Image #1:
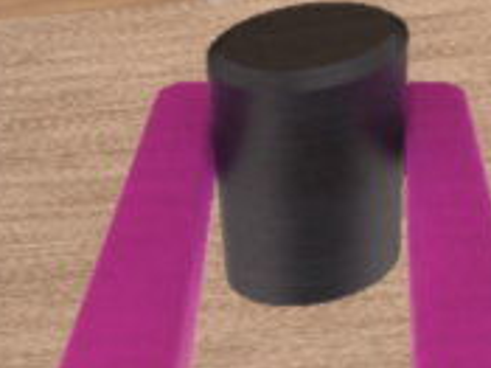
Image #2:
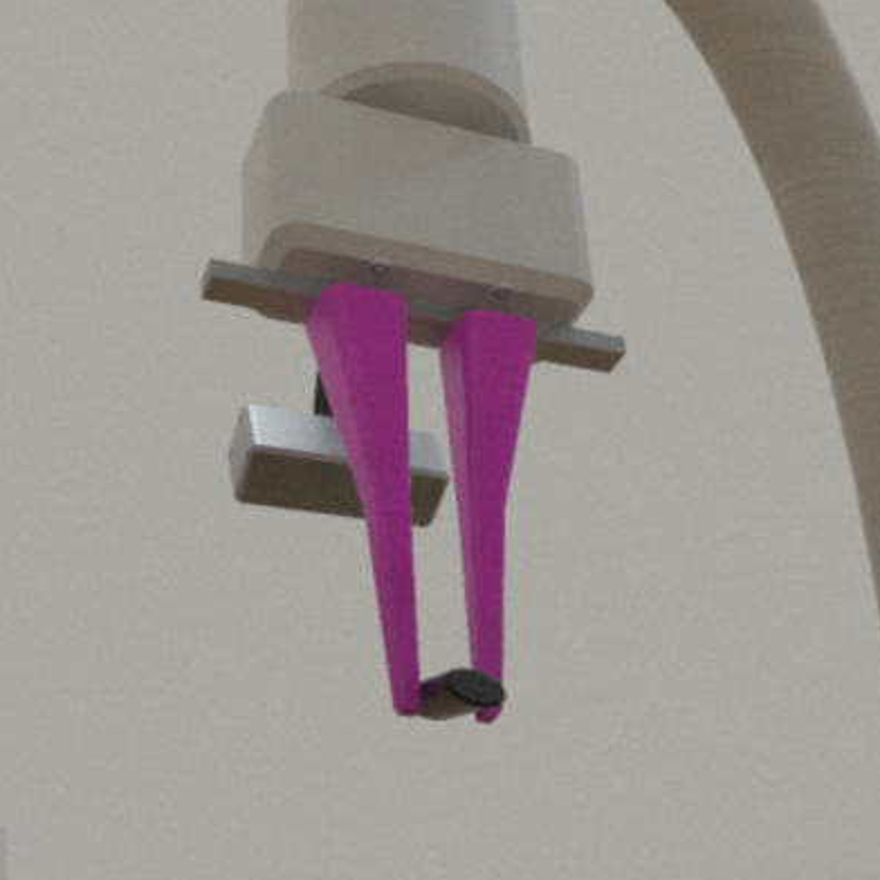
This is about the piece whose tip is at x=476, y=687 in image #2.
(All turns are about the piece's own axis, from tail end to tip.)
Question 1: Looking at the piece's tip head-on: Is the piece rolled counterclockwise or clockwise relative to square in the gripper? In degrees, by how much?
clockwise, 12°

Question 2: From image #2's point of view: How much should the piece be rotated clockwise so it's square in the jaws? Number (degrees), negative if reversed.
-12
